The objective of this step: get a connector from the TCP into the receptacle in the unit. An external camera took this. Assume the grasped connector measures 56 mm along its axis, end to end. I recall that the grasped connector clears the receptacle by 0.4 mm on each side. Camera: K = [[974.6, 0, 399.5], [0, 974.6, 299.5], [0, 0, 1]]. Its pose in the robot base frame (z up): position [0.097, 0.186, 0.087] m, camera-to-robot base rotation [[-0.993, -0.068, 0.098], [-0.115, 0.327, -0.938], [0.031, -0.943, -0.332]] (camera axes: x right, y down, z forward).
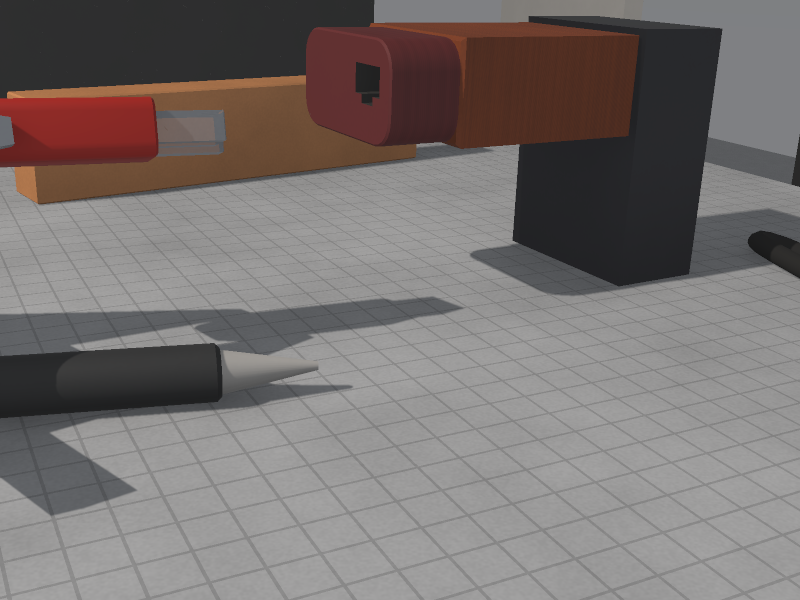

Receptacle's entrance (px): (367, 80)
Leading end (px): (219, 128)
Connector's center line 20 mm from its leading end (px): (127, 130)
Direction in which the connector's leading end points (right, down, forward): [0.92, -0.09, 0.38]
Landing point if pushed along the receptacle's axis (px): (370, 119)
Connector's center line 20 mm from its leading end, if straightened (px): (130, 133)
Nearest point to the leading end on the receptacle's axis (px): (215, 85)
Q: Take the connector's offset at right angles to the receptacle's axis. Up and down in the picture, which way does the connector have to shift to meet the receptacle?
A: Up
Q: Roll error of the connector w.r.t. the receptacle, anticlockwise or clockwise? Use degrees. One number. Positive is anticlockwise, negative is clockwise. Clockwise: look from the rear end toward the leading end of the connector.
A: 17
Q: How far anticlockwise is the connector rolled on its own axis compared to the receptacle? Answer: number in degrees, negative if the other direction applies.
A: 17
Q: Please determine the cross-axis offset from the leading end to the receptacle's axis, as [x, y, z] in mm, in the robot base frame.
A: [1.1, -1.5, 9.2]
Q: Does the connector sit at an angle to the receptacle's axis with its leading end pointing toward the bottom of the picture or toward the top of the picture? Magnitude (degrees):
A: 2° down
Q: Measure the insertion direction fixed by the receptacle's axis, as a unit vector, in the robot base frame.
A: [-0.81, -0.59, 0.00]
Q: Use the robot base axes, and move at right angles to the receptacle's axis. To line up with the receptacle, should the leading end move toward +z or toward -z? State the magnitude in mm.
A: 9.2 mm +z
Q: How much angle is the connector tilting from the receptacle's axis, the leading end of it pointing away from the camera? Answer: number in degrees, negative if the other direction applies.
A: -7
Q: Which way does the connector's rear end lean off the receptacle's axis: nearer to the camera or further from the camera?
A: Further
